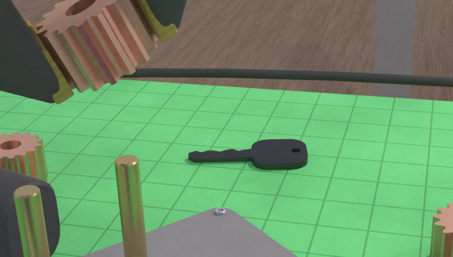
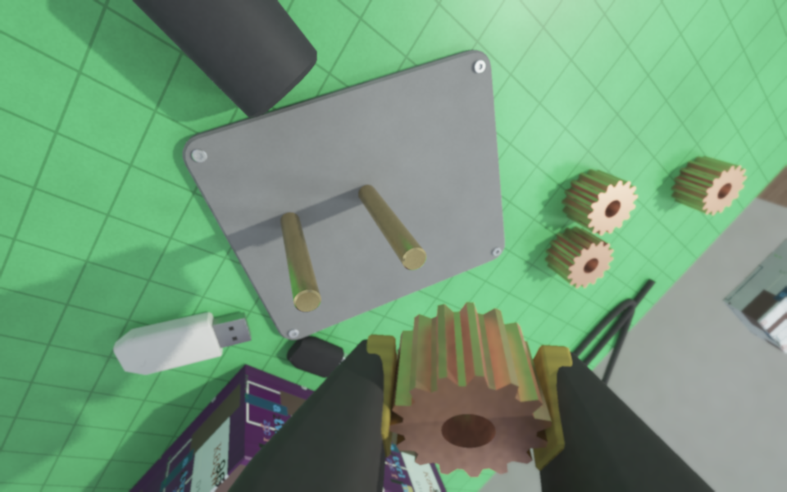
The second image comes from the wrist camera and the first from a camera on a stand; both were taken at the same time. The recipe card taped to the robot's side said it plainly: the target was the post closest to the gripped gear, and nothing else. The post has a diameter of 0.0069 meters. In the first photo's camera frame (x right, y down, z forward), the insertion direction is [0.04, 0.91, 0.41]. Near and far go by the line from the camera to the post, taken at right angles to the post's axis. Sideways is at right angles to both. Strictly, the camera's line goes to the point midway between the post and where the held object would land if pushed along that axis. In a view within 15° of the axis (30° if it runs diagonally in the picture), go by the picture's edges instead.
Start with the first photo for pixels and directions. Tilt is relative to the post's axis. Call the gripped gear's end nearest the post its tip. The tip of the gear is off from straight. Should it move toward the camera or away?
toward
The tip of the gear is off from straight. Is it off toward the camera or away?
away
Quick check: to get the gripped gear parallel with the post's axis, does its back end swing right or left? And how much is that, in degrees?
23.0 degrees right
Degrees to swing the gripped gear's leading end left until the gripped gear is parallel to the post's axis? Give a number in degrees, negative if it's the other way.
+23.0
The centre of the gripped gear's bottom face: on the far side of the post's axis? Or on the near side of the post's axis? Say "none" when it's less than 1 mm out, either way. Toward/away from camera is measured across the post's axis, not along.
Near side
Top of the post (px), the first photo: (126, 159)
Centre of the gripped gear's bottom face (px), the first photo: (113, 61)
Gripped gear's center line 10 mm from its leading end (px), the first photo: (95, 30)
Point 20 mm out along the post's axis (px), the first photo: (120, 93)
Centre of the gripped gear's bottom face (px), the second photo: (461, 353)
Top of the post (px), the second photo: (415, 260)
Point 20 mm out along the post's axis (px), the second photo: (447, 305)
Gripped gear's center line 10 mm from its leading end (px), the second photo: (465, 394)
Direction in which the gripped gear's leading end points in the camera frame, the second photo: [0.09, -0.49, 0.86]
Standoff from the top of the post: 30.5 mm
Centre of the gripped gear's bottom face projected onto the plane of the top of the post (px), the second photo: (409, 273)
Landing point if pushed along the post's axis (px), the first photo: (124, 166)
